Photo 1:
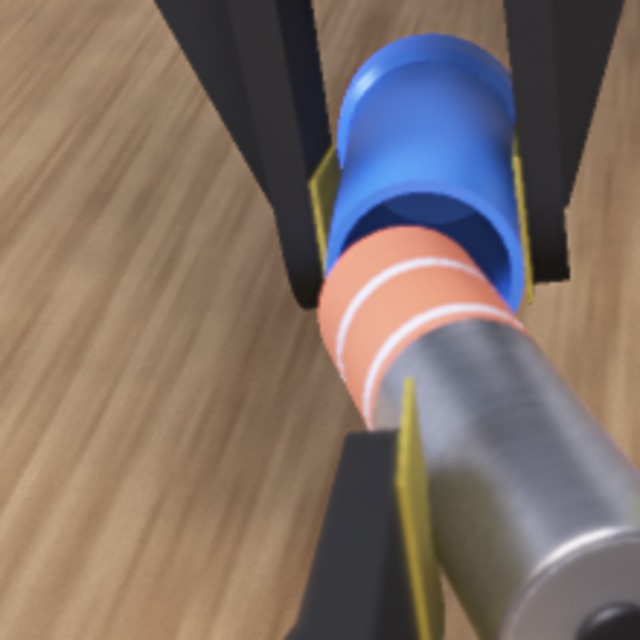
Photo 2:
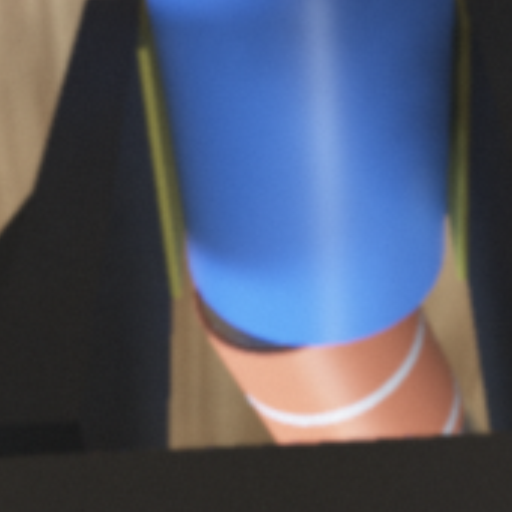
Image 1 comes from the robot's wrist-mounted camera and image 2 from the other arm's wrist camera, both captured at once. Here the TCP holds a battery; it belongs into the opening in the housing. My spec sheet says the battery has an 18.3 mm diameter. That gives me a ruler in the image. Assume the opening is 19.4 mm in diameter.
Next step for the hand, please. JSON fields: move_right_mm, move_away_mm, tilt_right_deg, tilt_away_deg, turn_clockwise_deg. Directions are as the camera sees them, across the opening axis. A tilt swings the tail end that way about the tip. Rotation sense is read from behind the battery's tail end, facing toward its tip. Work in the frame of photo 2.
{"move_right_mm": 2.6, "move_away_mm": -1.2, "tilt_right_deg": -17, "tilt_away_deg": 1, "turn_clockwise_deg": 0}
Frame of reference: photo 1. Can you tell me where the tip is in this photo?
(400, 308)
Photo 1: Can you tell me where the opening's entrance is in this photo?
(424, 276)
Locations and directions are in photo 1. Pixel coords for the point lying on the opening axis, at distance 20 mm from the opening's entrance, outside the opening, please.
(419, 363)
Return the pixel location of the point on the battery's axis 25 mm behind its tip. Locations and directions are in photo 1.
(465, 407)
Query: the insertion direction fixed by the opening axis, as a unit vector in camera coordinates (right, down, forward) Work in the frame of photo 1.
[0.00, -0.63, 0.78]
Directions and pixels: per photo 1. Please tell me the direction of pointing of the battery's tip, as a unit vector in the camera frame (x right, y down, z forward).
[-0.29, -0.56, 0.78]
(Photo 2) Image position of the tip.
(287, 268)
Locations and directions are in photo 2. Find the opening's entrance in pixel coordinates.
(315, 242)
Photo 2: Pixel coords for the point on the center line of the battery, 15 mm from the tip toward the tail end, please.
(341, 363)
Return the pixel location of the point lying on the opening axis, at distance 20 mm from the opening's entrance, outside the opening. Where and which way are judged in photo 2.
(324, 377)
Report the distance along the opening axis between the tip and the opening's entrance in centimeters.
0.47 cm
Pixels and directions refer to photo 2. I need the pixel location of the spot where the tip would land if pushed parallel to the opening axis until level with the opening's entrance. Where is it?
(284, 233)
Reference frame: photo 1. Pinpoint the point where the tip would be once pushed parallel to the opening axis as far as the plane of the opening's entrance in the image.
(402, 289)
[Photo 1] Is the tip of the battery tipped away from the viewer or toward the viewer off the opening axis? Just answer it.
Away
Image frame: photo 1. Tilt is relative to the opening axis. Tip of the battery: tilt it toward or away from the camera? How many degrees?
Toward, 5°
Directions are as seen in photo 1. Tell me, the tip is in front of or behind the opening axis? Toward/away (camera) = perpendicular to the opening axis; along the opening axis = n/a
Behind
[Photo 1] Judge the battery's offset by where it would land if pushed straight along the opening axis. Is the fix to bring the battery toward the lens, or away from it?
Toward the lens, 1.7 mm.
